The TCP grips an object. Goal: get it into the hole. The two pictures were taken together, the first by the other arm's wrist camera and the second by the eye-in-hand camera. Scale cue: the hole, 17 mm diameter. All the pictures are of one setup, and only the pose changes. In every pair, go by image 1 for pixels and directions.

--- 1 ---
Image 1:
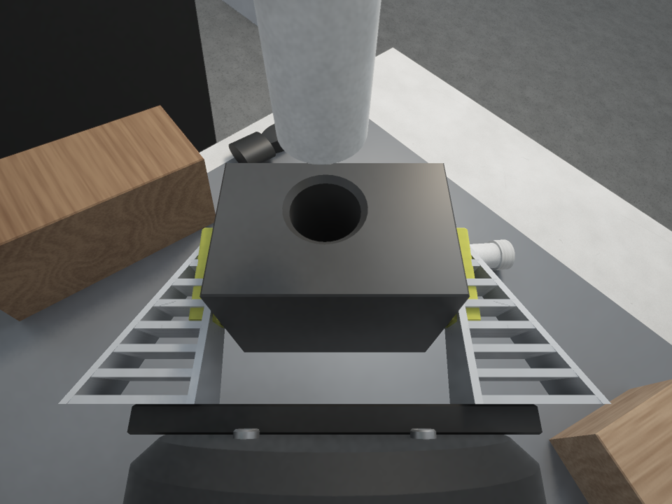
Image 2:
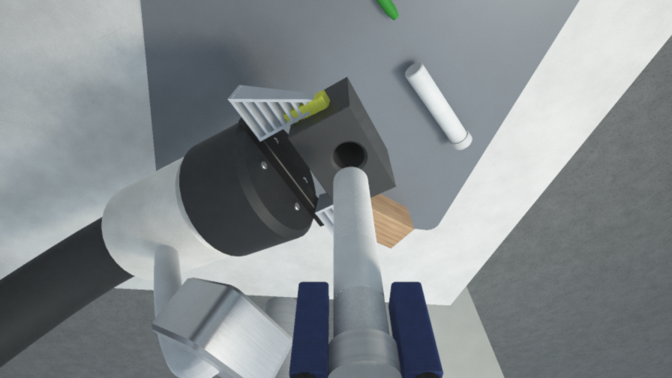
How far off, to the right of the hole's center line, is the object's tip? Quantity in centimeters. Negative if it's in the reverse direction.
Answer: 0.00
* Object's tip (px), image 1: (322, 134)

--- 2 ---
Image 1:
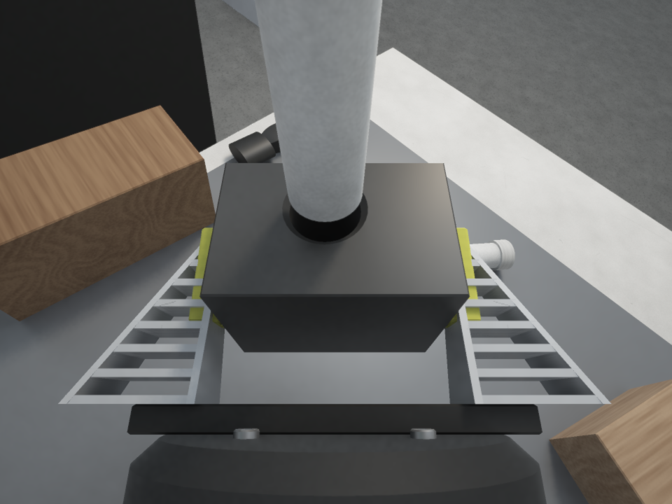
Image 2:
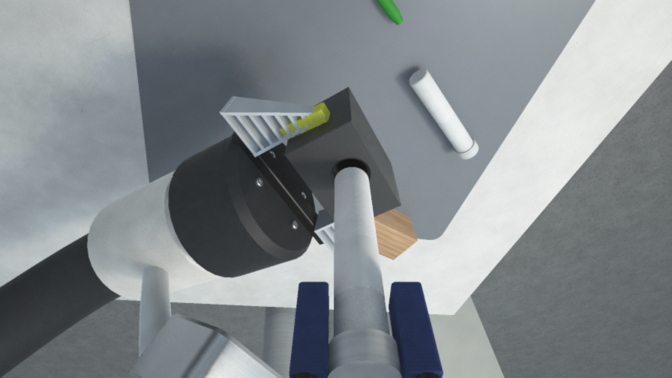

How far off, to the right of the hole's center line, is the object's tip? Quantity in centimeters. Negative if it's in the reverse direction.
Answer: +0.02
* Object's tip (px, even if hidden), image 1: (325, 193)

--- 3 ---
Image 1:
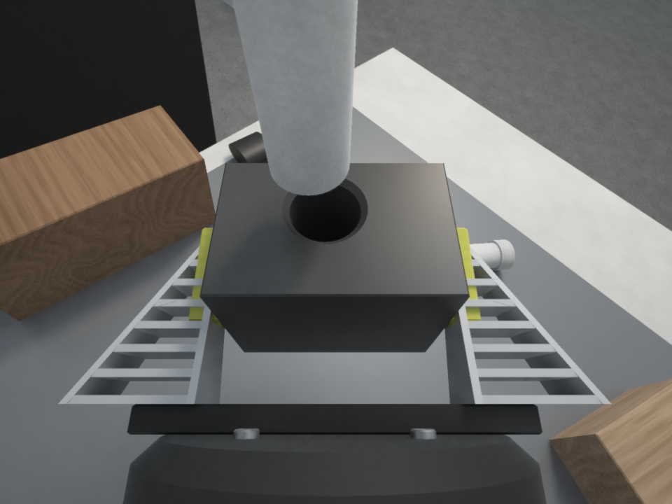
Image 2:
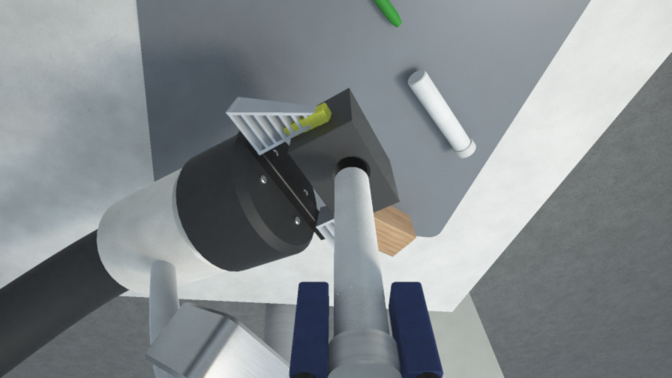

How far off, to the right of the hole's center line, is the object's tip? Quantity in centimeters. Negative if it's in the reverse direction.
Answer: -0.28
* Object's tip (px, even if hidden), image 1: (309, 166)

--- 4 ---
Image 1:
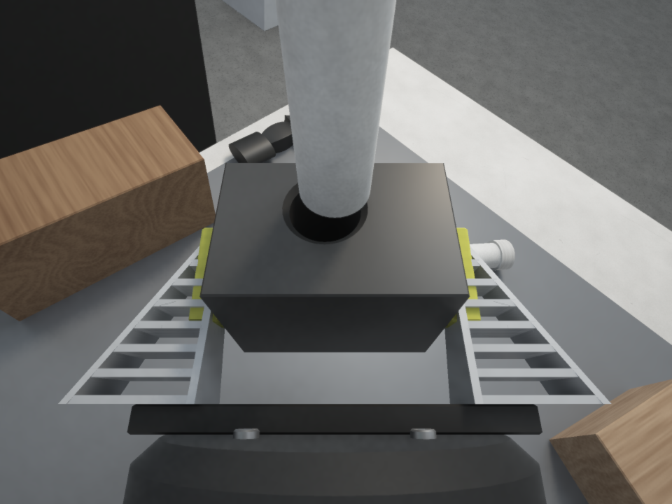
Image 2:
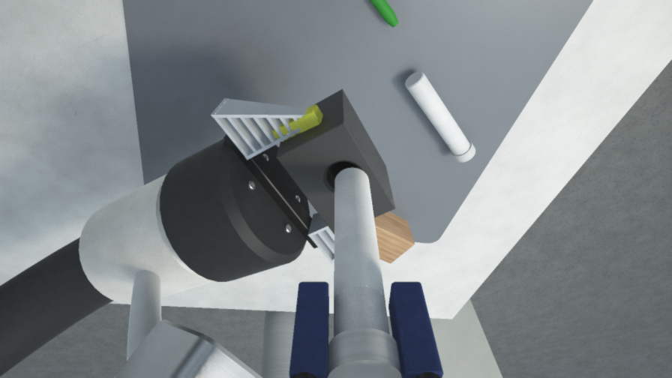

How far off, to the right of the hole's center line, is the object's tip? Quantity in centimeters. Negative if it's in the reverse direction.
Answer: +0.23
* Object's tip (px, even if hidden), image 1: (334, 190)

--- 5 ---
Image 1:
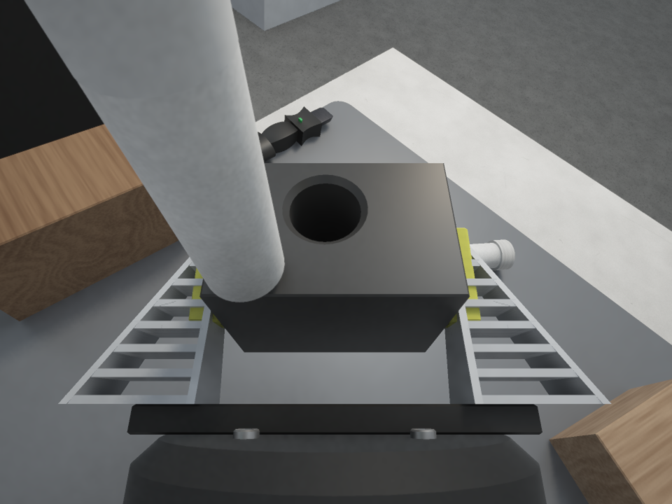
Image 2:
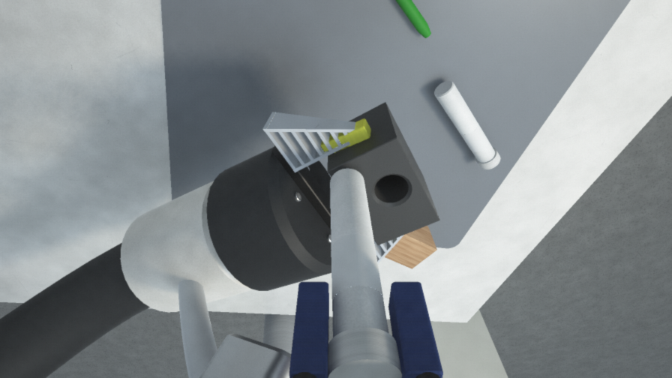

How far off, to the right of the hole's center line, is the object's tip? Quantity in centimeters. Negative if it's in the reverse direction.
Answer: -1.97
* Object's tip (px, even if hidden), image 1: (245, 267)

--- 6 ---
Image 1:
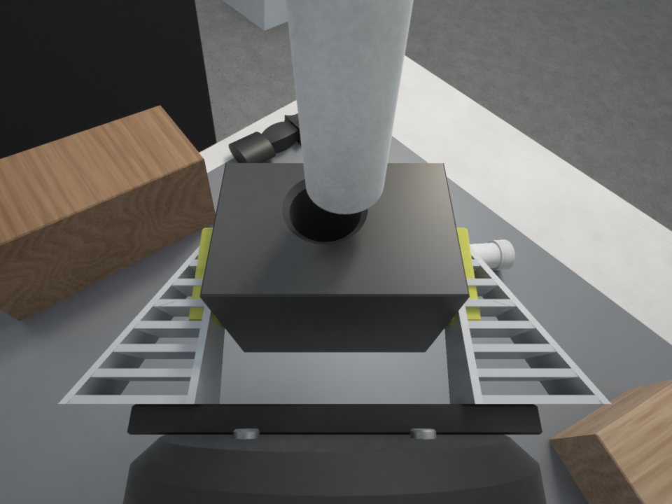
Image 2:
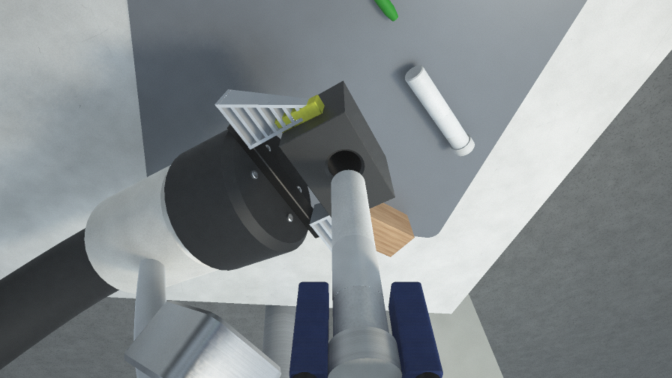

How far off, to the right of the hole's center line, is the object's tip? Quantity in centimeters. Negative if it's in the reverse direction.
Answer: +0.43
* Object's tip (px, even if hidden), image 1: (344, 185)
